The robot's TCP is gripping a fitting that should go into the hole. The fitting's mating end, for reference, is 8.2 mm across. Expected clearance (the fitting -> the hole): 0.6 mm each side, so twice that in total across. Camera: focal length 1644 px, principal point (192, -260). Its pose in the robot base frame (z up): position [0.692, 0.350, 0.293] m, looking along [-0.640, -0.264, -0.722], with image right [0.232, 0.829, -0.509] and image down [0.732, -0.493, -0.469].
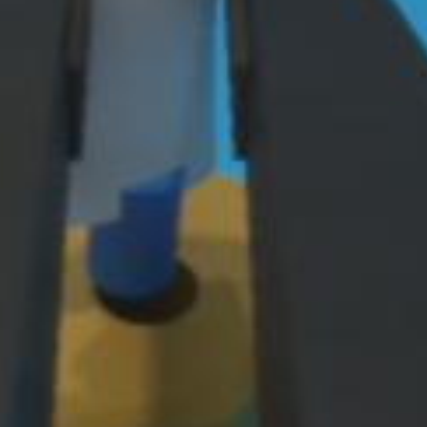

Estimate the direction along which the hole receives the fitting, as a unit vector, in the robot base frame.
[0.40, -0.58, -0.71]

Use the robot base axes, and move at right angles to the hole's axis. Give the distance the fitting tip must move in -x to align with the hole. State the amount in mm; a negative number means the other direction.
-1.8

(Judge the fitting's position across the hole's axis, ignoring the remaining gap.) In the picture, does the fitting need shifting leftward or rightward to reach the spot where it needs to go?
It needs shifting rightward.

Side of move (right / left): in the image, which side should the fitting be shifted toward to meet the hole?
Right

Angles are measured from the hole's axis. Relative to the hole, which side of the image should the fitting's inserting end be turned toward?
Right

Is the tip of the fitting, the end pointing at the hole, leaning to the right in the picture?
No

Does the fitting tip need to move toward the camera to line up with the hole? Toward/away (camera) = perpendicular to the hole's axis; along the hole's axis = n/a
Yes

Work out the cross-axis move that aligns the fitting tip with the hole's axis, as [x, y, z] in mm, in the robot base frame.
[1.8, 1.3, -0.1]
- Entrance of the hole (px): (147, 287)
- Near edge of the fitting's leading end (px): (129, 297)
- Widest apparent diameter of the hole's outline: 105 px
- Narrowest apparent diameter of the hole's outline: 74 px
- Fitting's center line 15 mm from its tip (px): (142, 128)
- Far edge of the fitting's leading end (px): (130, 237)
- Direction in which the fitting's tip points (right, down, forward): [-0.09, 0.92, 0.39]
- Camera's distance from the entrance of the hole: 15.4 cm
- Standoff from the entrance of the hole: 0.9 mm
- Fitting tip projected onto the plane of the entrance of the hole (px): (130, 274)
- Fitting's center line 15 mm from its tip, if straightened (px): (131, 130)
